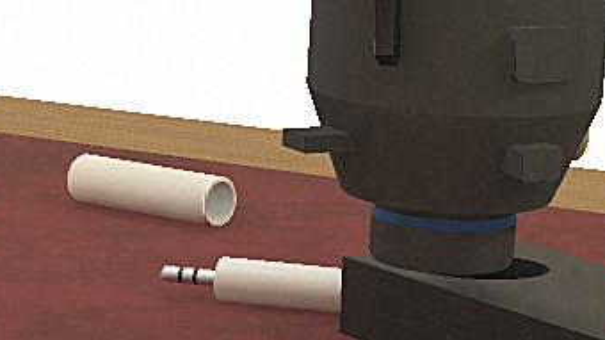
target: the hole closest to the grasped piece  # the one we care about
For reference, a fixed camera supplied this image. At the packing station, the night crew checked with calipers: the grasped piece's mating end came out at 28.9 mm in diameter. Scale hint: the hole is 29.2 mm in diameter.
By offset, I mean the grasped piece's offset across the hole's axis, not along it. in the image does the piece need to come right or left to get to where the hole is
right
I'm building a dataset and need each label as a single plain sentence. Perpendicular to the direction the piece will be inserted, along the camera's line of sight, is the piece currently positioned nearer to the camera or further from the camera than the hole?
It is positioned nearer to the camera.
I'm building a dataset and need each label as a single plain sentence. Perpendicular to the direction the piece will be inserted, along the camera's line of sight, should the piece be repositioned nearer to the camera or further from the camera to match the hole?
It should be repositioned further from the camera.
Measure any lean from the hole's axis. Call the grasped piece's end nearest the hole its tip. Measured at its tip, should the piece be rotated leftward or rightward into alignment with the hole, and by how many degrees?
Rightward, 2°
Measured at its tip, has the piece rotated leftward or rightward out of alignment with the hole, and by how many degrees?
Leftward, 2°
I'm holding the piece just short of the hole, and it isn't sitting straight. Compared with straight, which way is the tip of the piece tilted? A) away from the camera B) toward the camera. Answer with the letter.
A
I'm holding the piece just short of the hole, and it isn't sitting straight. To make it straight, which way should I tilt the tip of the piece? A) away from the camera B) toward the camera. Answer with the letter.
B
